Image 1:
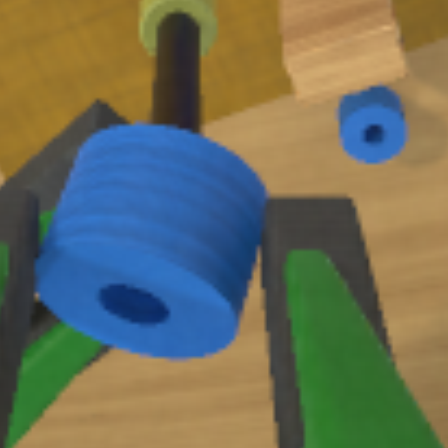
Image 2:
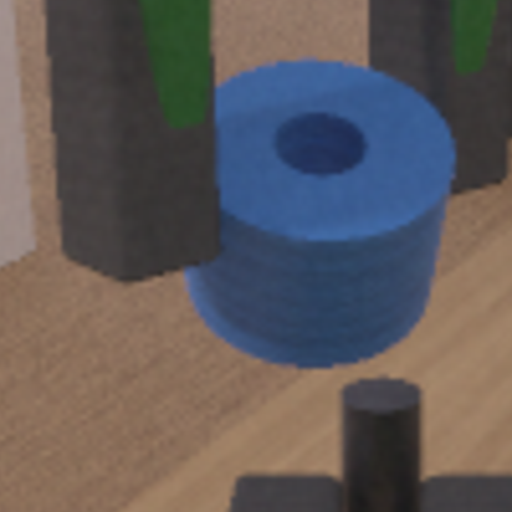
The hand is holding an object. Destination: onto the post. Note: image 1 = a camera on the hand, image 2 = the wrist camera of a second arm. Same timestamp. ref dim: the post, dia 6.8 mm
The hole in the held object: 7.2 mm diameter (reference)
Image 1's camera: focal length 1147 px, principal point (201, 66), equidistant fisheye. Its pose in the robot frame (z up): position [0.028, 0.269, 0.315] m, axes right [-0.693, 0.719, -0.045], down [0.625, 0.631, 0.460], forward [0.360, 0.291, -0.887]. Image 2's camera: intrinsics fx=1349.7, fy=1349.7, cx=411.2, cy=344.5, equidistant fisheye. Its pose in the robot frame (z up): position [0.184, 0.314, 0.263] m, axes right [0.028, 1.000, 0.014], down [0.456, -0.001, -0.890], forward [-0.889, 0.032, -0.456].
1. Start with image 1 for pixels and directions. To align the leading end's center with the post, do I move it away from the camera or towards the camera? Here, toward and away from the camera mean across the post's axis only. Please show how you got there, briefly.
Image 1: leading end at (172, 186), post at (174, 217)
Image 2: leading end at (308, 274), post at (381, 393)
Let g be the gap along the axis, d the offset away from image 1's camera, and s the offset to the right in image 1
s ≈ -0.2 mm
In image 1 it looks -3.2 mm out along the axis: 0.52 g + 0.86 d = -3.2
In image 2 it looks 10.0 mm out along the axis: 0.91 g - 0.3 d + 0.28 s = 10.0
Solving: g = 8.2 mm, d = -8.7 mm
Answer: away
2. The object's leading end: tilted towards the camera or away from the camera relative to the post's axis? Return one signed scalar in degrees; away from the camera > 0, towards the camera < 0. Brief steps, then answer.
Leading end at (172, 186)
10 mm back along its center line: (146, 265)
If it were straight, that would be at (171, 237)
The difference has a component of 35.3 px away from the camera
At about 8.55 px/mm, that's 35.3 / 8.55 = 4.1 mm
Its back end leans asin(4.1 / 10) = 24° that way, so its leading end points towards the camera
Answer: -24
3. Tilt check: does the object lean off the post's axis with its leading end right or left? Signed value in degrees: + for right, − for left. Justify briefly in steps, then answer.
Leading end at (172, 186)
10 mm back along its center line: (146, 265)
If it were straight, that would be at (171, 237)
The difference has a component of 24.7 px left
At about 10.31 px/mm, that's 24.7 / 10.31 = 2.4 mm
Its back end leans asin(2.4 / 10) = 14° that way, so its leading end points right
Answer: 14
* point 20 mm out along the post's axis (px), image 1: (171, 320)
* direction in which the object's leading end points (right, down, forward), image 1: [0.24, -0.72, 0.65]
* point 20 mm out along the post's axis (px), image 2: (379, 155)
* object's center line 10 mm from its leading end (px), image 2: (316, 188)
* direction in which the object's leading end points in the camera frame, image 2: [-0.11, 0.64, 0.76]
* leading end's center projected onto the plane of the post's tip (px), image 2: (311, 364)
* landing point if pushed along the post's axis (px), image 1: (173, 150)
